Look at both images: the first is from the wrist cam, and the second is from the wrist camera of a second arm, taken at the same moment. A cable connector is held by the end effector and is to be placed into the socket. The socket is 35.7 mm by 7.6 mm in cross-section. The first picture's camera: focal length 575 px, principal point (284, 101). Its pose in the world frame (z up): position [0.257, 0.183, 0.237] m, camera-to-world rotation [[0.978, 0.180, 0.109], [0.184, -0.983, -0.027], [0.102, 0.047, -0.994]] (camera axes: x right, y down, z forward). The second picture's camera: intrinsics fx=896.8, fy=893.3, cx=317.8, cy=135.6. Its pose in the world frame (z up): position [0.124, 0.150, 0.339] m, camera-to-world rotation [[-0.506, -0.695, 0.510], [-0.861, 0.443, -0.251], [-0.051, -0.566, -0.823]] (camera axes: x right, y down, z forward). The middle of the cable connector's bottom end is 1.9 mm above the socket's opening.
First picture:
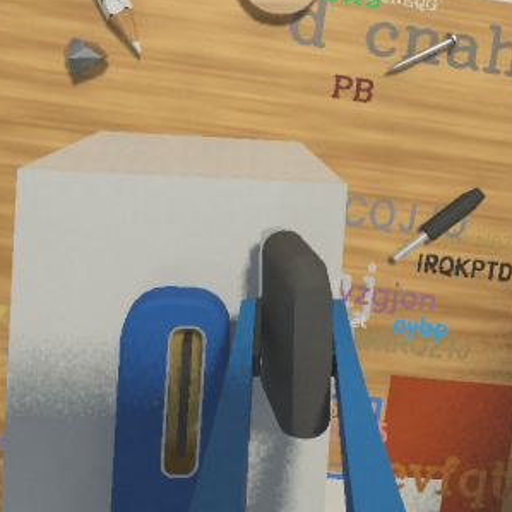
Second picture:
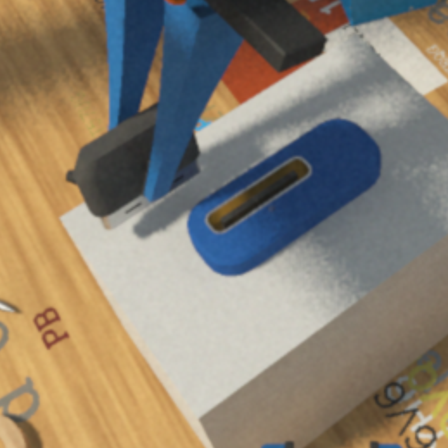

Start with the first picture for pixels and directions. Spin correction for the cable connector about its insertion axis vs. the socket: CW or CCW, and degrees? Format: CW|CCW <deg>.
CW 3.7

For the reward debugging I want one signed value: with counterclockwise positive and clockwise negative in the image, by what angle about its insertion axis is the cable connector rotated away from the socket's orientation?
3.7°

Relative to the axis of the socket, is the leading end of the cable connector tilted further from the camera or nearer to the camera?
nearer

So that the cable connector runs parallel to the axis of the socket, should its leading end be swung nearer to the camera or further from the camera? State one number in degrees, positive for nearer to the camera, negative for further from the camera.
-4.3

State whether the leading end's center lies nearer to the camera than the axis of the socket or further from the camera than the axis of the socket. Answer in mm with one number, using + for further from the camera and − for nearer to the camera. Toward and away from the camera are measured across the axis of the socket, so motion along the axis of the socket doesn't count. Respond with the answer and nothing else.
-25.1

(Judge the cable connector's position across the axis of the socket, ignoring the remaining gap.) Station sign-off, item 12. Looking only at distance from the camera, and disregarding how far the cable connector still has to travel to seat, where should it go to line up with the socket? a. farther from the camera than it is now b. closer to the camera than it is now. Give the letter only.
a

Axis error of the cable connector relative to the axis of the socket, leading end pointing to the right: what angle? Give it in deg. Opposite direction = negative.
-10.7
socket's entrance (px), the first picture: (183, 402)
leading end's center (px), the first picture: (273, 297)
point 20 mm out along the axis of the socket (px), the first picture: (176, 458)
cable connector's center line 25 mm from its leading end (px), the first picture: (307, 354)
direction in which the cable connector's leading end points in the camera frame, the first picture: [-0.28, -0.12, 0.95]
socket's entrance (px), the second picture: (259, 194)
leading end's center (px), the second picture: (151, 195)
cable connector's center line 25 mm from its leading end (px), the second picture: (130, 138)
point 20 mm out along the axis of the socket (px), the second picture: (251, 159)
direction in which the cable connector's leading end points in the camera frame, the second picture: [0.12, 0.71, 0.70]
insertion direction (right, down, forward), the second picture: [0.05, 0.57, 0.82]
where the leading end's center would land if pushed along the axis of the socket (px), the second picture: (152, 198)
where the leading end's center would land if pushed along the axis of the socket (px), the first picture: (272, 294)

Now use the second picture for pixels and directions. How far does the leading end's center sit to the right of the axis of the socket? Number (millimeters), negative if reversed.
-31.5

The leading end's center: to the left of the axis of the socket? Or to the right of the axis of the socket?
left
